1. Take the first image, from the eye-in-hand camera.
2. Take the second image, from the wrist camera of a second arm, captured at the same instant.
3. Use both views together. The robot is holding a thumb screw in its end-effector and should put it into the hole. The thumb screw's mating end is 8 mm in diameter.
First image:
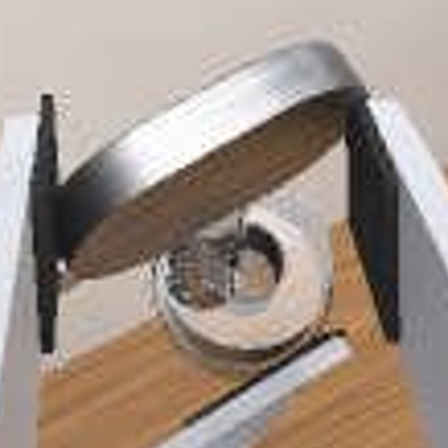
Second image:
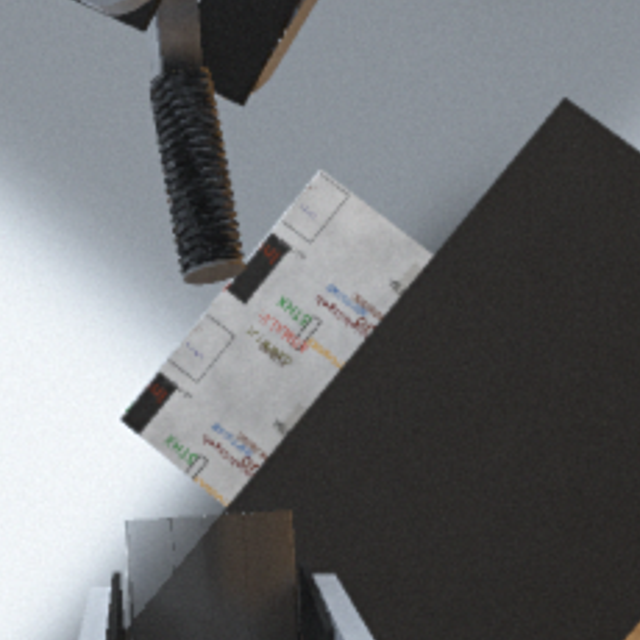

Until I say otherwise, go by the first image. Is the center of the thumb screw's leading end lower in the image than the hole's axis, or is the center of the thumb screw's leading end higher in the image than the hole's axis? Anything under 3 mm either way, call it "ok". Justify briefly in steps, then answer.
Tip at [200, 274], hole at [245, 260]
Gap along the axis ≈ 28.3 mm
Pushed straight in, it lands at [199, 310]
Its miss has a component of 49.3 px toward the bottom of the picture
Scale that way ≈ 8.42 px/mm
Offset = 49.3 / 8.42 = 5.9 mm
Final answer: Lower
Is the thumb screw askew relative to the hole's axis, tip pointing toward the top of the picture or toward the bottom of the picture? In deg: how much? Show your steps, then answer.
Tip at [200, 274]
30 mm back along its center line: [205, 178]
If it were straight, that would be at [202, 220]
The difference has a component of 42.9 px toward the top of the picture
At about 11.54 px/mm, that's 42.9 / 11.54 = 3.7 mm
Its back end leans asin(3.7 / 30) = 7° that way, so its tip points toward the bottom of the picture
Final answer: 7° down
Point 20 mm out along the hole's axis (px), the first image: [251, 231]
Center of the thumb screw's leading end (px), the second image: [213, 274]
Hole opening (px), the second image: [207, 515]
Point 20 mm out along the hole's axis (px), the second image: [196, 355]
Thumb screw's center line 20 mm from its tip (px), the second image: [185, 115]
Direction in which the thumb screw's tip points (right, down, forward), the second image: [0.15, 0.98, -0.12]
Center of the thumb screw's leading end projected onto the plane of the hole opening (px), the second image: [229, 514]
